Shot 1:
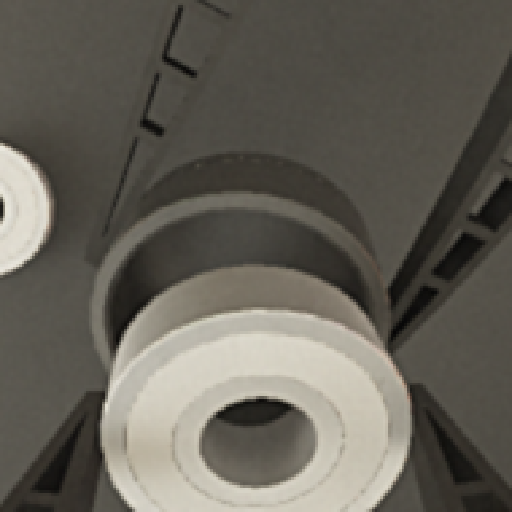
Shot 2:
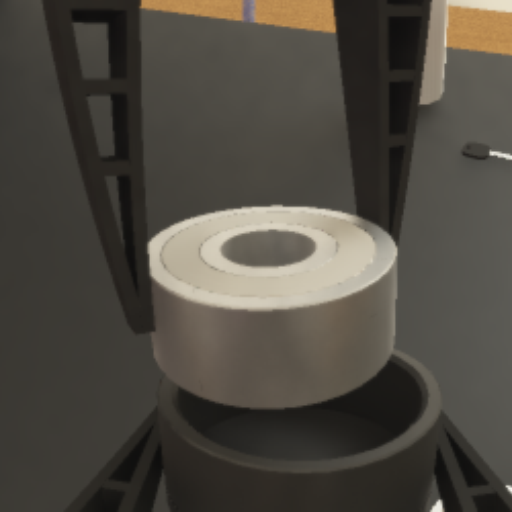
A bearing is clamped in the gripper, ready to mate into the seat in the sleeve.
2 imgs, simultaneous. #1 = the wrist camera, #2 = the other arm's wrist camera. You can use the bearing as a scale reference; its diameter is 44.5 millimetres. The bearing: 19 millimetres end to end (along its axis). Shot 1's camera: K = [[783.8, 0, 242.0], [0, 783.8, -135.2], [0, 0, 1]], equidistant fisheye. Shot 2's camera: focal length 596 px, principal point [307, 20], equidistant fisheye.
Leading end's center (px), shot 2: [273, 336]
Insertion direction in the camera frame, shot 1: [0.04, 0.08, 1.00]
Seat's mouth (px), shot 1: [238, 329]
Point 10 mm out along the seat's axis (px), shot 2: [300, 341]
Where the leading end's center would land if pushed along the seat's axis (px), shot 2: [273, 375]
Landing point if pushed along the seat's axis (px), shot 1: [252, 359]
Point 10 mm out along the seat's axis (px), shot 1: [236, 358]
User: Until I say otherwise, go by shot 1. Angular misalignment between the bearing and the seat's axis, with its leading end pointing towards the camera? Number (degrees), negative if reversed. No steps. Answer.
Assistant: -4.9
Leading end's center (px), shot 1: [250, 385]
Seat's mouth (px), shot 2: [299, 387]
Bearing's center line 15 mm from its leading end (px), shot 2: [269, 266]
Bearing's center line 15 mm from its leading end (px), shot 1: [256, 431]
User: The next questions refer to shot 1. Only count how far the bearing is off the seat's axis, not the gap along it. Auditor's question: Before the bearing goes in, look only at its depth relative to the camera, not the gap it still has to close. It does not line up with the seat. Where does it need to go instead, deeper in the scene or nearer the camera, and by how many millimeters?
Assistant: Nearer the camera, 6.1 mm
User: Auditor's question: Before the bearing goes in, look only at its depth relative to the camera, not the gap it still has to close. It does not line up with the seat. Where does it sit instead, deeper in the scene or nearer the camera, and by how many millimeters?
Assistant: Deeper in the scene, 6.1 mm
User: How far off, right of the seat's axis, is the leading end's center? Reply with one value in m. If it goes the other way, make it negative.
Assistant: 0.0027
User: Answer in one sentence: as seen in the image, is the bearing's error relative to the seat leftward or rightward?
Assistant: Its error is rightward.
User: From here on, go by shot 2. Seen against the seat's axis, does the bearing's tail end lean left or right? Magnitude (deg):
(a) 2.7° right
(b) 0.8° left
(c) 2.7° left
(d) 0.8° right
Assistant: c
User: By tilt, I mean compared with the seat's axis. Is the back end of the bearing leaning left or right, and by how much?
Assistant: Left, 2.7°
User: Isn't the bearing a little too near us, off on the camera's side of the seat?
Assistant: No
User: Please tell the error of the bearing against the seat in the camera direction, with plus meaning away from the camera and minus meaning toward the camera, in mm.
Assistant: +4.5 mm
